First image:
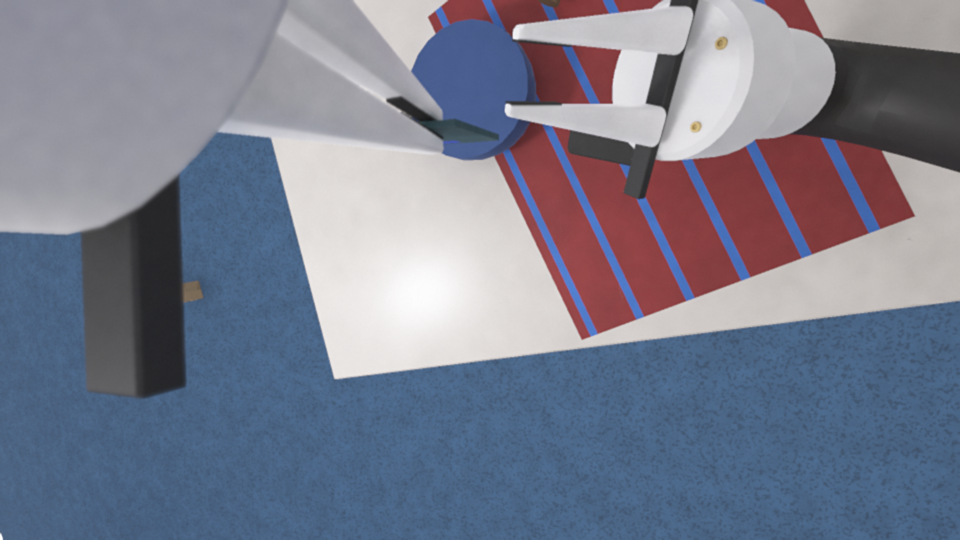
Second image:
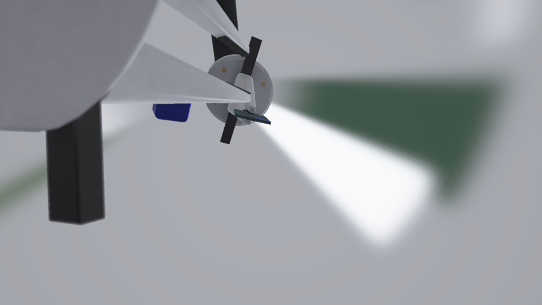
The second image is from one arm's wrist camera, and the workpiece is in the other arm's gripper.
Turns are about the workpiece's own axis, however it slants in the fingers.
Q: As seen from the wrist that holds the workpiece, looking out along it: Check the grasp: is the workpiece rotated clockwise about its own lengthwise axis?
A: yes
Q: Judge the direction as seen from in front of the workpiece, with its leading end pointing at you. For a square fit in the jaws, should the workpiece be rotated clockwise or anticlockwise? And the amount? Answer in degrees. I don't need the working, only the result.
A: clockwise, 4.4 degrees
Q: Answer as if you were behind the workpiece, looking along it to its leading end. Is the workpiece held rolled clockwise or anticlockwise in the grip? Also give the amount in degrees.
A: clockwise, 4.4 degrees
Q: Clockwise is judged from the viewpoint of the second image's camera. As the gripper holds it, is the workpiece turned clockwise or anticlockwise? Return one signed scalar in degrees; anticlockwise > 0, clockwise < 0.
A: +4.4
